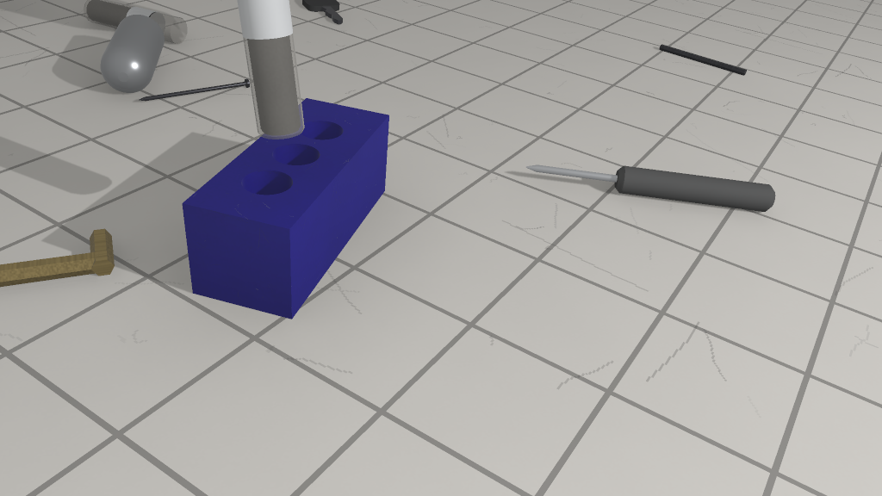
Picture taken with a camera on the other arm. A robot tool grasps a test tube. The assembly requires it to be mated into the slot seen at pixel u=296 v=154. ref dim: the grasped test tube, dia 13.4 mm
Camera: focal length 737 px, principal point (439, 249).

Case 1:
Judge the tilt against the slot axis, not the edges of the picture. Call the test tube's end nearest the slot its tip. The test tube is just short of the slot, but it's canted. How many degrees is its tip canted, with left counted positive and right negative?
-6°
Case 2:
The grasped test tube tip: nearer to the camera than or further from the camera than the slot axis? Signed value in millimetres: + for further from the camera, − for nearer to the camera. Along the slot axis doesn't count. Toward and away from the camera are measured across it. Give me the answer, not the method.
-9.8
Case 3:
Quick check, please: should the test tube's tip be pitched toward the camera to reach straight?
No
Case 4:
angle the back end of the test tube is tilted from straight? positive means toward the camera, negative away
-8°
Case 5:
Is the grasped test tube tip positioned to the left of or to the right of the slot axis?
Left
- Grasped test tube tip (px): (281, 132)
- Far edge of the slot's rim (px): (295, 143)
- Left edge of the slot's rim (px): (272, 154)
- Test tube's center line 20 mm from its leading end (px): (272, 63)
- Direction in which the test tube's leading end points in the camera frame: [0.03, 0.89, 0.46]
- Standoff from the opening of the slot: 12.1 mm
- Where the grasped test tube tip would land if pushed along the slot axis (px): (282, 169)
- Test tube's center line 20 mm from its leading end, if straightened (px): (279, 66)
